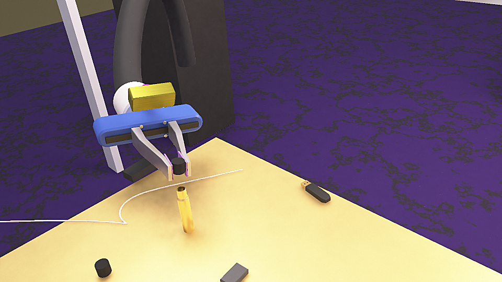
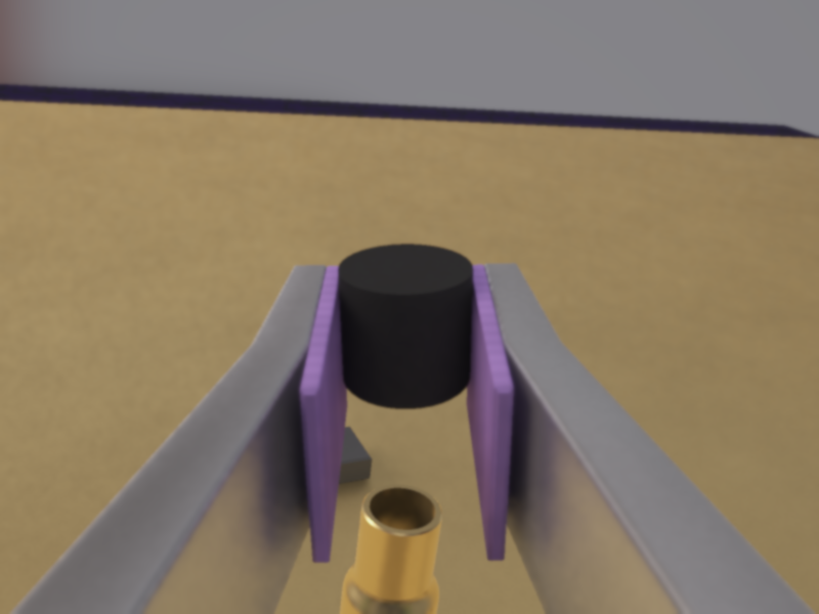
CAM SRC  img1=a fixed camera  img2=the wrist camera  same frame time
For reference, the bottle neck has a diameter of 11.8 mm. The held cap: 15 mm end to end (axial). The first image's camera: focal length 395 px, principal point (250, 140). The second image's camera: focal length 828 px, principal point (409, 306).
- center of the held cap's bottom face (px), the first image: (178, 171)
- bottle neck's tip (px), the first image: (180, 188)
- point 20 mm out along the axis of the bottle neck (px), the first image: (178, 176)
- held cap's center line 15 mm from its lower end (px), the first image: (178, 161)
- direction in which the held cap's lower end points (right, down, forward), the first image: [-0.04, 0.88, 0.47]
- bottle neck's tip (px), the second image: (402, 508)
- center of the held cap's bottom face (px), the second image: (406, 377)
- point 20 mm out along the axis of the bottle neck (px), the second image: (418, 388)
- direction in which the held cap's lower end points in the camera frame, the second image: [0.01, 0.91, 0.42]
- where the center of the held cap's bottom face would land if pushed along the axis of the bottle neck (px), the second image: (387, 523)
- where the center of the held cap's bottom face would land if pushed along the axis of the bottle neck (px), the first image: (181, 186)
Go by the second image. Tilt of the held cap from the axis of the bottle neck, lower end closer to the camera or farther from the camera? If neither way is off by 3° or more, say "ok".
ok
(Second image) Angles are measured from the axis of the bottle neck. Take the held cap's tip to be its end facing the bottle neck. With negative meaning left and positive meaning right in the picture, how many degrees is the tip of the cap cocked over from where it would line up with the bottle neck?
7°
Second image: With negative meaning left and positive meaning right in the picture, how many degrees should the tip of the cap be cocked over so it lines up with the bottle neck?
-7°
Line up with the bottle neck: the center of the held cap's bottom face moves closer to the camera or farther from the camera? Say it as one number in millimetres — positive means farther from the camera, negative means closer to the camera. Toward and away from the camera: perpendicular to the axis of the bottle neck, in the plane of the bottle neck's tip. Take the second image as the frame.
4.0
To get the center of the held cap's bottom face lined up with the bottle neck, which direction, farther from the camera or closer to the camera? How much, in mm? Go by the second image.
farther, 4.0 mm
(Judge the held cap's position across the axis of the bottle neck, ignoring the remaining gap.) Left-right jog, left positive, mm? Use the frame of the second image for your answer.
-1.8 mm
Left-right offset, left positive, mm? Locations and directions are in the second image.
1.8 mm
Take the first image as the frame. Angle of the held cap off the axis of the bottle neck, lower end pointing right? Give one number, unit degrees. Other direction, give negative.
-7
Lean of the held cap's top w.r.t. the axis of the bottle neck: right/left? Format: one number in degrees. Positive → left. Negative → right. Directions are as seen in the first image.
-7
